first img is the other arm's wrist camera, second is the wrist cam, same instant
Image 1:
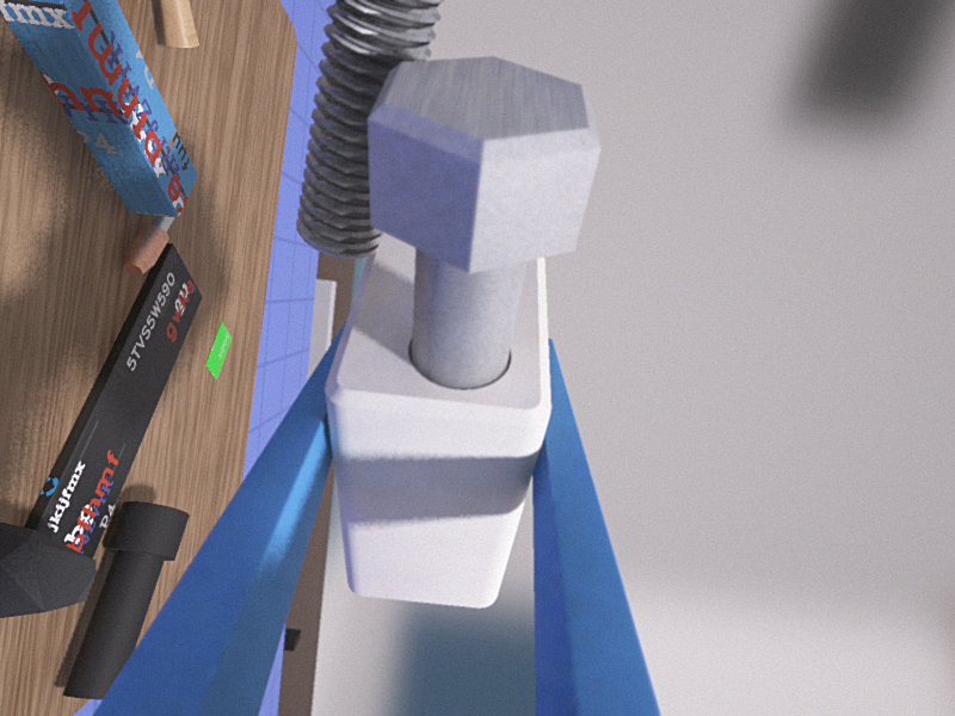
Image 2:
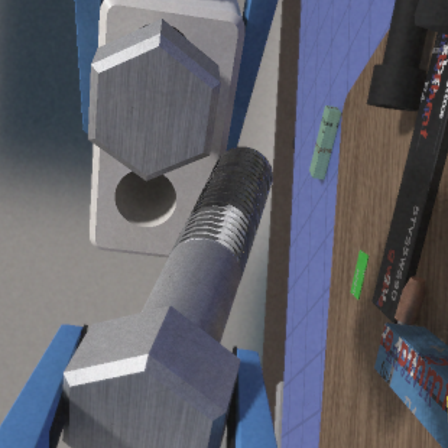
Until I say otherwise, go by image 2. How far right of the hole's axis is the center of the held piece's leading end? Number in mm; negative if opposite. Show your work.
Tip at [243, 174], hole at [145, 198]
Gap along the axis ≈ 3.7 mm
Pushed straight in, it lands at [242, 170]
Its miss has a component of 97.5 px right
Scale that way ≈ 2.99 px/mm
Offset = 97.5 / 2.99 = 32.6 mm
Answer: 32.6
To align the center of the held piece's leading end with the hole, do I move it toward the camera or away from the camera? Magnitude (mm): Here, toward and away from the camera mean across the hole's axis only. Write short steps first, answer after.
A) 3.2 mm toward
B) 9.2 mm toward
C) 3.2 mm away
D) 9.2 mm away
Image 2: tip at [243, 174], hole at [145, 198]
Image 1: tip at [339, 235], hole at [473, 232]
Let g be the gap along the axis, d the offset away from image 2's camera, and s the offset to the right in image 2
s ≈ 32.6 mm
In image 2 it looks -11.7 mm out along the axis: 0.4 g + 0.9 d - 0.15 s = -11.7
In image 1 it looks -4.4 mm out along the axis: 0.85 g + 0.53 d - 0.08 s = -4.4
Solving: g = 3.6 mm, d = -9.2 mm
Answer: D
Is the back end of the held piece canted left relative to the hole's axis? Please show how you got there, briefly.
Tip at [243, 174]
50 mm back along its center line: [214, 246]
If it were straight, that would be at [255, 245]
The difference has a component of 40.5 px left
At about 3.67 px/mm, that's 40.5 / 3.67 = 11.0 mm
Its back end leans asin(11.0 / 50) = 13° that way, so its tip points right
Answer: yes
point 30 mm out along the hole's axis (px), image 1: [487, 114]
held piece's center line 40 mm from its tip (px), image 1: [374, 59]
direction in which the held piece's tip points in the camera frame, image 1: [-0.32, 0.70, 0.64]
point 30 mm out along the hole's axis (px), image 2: [141, 239]
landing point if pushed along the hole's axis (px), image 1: [340, 248]
